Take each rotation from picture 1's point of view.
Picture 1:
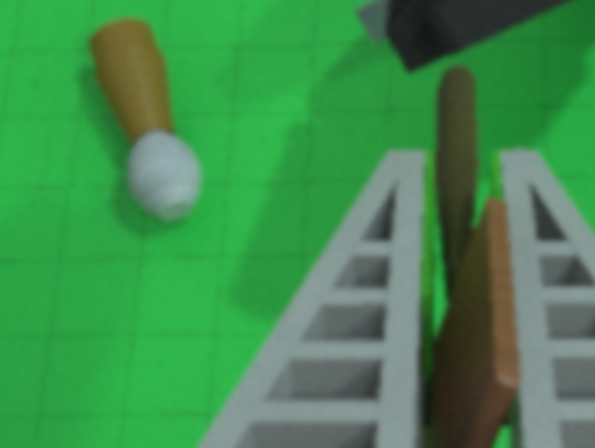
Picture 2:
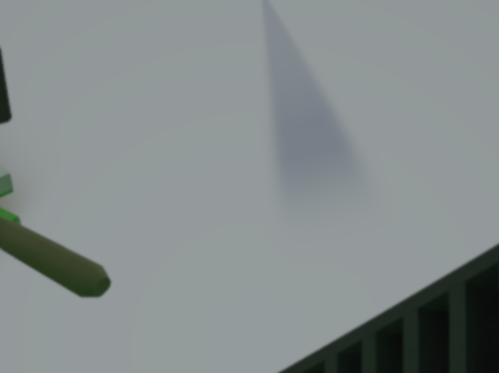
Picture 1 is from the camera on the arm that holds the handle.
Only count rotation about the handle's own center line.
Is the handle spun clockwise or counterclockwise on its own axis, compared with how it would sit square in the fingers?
Clockwise
